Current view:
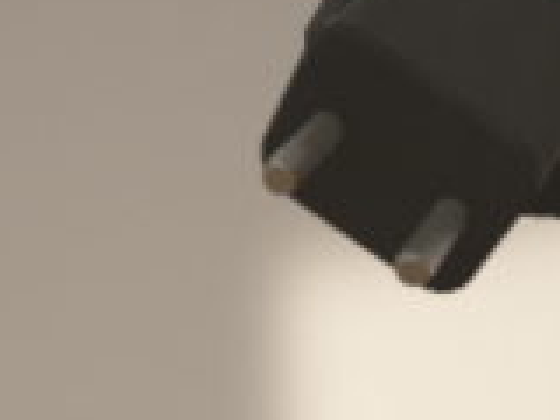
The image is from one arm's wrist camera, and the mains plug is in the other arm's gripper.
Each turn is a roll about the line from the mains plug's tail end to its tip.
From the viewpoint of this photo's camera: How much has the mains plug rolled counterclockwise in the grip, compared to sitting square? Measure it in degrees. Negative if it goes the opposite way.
-31
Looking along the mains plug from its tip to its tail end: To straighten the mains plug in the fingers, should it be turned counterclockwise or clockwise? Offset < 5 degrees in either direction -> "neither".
Counterclockwise
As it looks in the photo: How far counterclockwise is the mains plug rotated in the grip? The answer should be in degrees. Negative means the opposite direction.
-31
